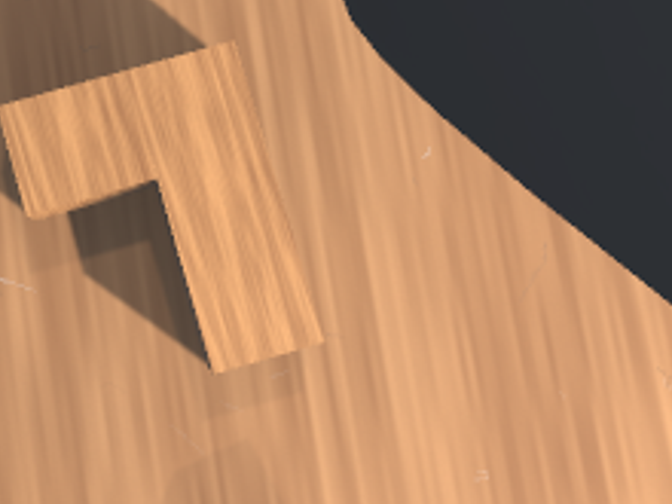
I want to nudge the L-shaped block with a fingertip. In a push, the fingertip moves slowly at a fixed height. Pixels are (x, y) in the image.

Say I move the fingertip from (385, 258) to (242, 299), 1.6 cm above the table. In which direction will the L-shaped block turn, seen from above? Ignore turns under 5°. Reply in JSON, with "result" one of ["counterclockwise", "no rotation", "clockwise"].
{"result": "clockwise"}
